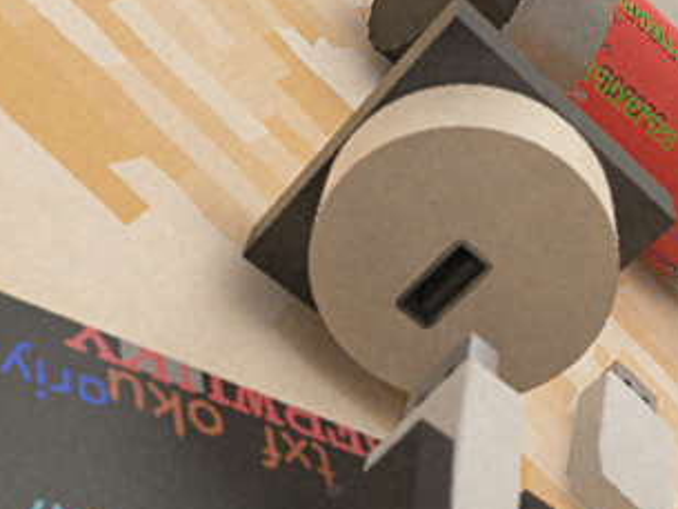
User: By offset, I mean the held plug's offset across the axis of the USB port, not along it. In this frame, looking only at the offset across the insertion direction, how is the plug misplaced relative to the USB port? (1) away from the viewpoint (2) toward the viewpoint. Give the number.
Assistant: 1
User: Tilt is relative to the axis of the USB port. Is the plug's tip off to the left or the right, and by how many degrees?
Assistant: The right, 2°
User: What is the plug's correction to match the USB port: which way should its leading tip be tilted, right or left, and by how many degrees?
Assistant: Left, 2 degrees
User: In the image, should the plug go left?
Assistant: Yes
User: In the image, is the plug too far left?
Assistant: No
